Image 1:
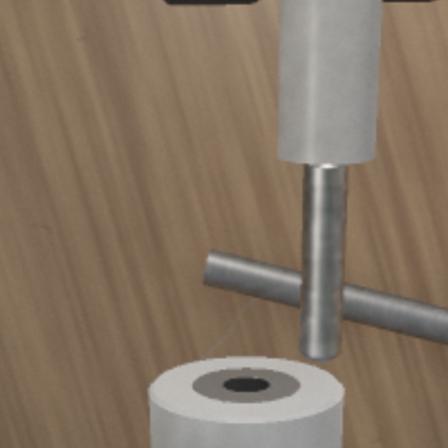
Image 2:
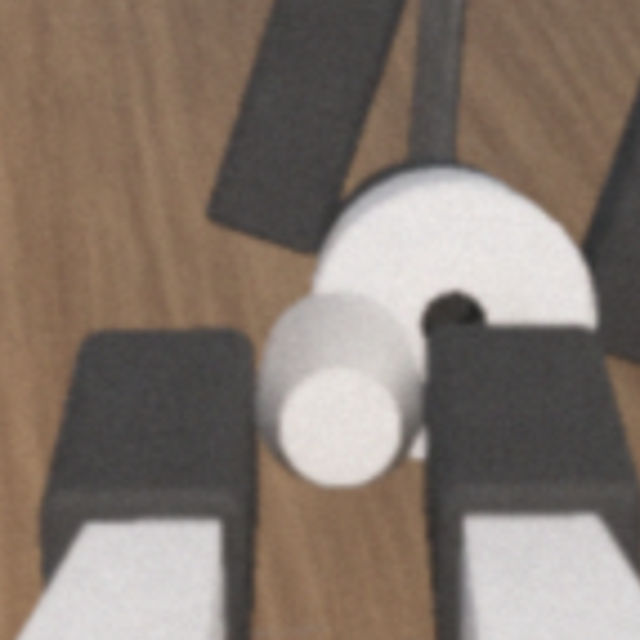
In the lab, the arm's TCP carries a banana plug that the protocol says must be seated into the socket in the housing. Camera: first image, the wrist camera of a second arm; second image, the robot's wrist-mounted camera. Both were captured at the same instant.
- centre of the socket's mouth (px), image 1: [246, 385]
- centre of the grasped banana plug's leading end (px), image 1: [320, 357]
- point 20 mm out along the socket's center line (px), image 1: [246, 160]
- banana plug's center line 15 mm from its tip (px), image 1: [325, 192]
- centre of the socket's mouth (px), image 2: [453, 324]
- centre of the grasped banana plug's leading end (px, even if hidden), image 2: [338, 329]
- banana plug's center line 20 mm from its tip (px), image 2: [339, 370]
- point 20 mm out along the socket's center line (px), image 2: [471, 362]
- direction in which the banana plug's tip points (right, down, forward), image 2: [0.01, -0.16, 0.99]
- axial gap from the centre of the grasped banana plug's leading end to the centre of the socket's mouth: 2 mm
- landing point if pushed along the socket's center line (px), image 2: [338, 326]
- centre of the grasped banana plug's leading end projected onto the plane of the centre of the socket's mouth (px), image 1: [319, 376]
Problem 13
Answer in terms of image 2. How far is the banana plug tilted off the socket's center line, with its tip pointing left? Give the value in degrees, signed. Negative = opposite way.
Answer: 0
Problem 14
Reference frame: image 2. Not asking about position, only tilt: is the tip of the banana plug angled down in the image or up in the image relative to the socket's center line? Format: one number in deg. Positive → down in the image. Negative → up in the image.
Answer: 0
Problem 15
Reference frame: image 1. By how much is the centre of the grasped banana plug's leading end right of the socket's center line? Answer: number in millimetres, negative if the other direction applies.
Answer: 7
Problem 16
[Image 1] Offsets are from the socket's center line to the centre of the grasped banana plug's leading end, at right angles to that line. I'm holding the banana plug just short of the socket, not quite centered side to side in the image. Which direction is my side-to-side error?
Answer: Rightward.
